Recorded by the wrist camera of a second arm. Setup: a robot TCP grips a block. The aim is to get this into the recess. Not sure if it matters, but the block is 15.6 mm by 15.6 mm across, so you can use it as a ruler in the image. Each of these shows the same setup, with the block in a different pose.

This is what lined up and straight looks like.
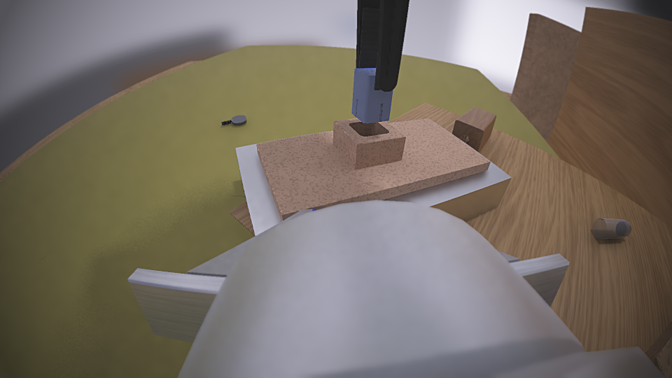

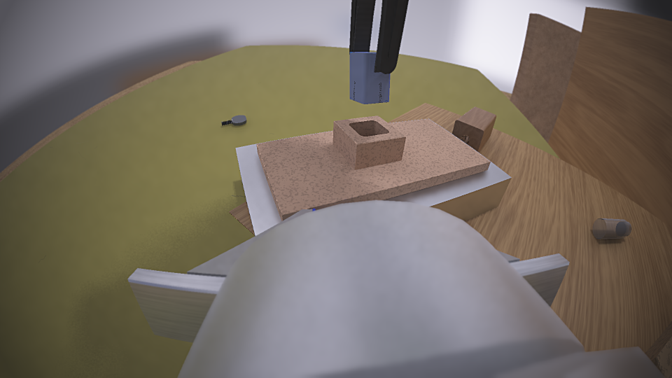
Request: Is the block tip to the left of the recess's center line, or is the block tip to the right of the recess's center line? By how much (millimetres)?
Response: 1 mm left

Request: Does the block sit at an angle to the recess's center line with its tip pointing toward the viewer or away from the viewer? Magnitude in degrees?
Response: 7 degrees toward

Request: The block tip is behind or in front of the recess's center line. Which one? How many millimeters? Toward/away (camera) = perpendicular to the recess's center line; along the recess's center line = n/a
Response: 1 mm in front
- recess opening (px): x=368, y=127

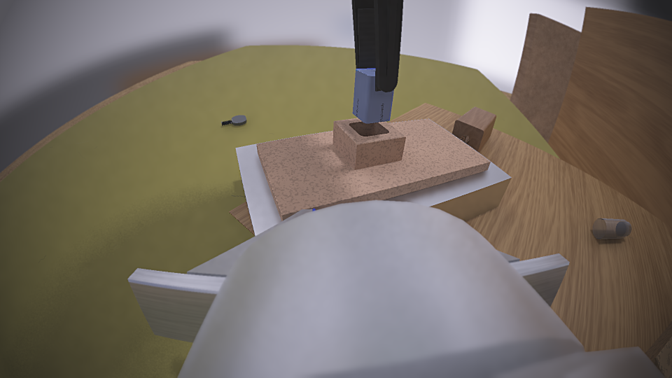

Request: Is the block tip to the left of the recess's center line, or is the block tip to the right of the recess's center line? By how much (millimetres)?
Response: 0 mm

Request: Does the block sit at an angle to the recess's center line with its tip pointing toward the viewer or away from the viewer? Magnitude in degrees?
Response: 0 degrees

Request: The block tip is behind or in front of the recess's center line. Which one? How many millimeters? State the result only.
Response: 1 mm behind
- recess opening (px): x=368, y=127

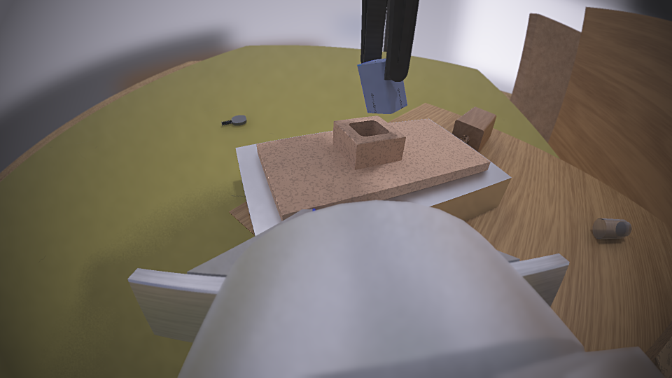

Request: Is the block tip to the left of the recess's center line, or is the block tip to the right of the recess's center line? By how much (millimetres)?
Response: 8 mm right

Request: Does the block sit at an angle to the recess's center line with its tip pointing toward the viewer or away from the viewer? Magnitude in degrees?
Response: 4 degrees toward

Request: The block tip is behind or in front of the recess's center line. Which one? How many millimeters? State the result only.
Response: 5 mm in front
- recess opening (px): x=368, y=127

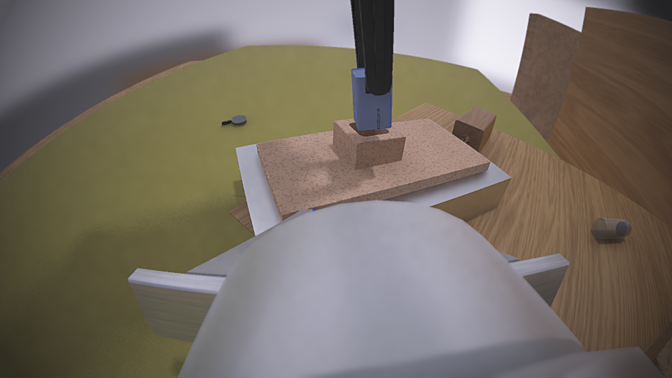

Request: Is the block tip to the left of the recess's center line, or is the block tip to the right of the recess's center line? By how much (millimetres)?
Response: 1 mm right

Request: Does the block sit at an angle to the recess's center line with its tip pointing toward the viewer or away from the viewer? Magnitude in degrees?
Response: 3 degrees away

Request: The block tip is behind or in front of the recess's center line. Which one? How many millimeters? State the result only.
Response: 16 mm in front
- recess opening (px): x=368, y=127

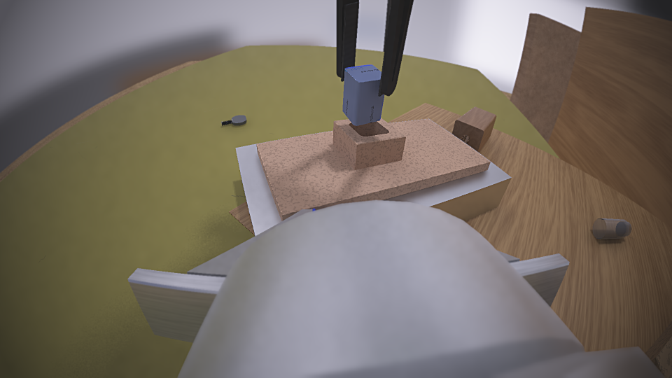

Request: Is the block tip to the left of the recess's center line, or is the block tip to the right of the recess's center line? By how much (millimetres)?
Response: 5 mm left

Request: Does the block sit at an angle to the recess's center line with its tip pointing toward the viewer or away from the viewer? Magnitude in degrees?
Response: 13 degrees away

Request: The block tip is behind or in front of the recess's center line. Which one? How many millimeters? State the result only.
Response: 3 mm in front
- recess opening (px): x=368, y=127

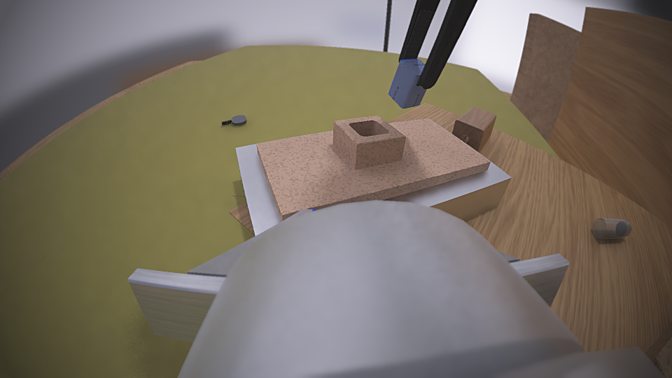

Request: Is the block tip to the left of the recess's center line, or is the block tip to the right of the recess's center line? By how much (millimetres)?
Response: 18 mm right

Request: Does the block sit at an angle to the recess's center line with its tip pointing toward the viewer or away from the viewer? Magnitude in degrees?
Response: 17 degrees away

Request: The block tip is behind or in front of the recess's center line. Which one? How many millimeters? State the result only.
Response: 28 mm behind
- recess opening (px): x=368, y=127

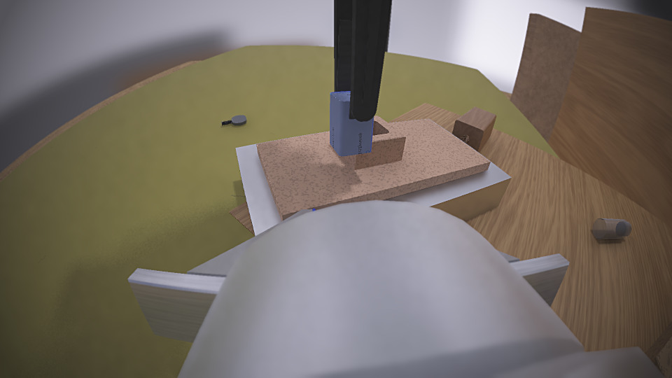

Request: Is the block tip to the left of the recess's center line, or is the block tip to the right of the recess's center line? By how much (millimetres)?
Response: 8 mm left

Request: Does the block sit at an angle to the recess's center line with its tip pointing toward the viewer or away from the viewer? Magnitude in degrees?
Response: 3 degrees toward

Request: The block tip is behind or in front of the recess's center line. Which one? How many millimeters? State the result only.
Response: 25 mm in front
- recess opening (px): x=368, y=127
